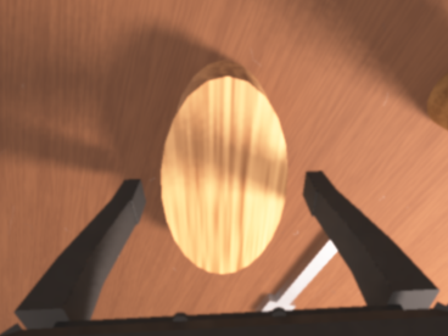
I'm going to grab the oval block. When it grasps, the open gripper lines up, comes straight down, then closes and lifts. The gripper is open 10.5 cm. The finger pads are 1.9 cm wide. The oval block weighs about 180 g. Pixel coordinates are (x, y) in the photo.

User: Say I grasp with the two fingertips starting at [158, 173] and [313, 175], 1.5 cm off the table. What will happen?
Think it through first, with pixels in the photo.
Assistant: Way in: clear.
The fingers overlap it by 2.0 cm from their tips.
Width at the pads: 7.5 cm
Once gripped, the pads press on it head-on.
Weight: about 180 g
Center of mass: [223, 179], 0.2 cm horizontally from the middle of where it's gripped
The pads can hold that.
Answer: It's held firmly, and lifts cleanly.
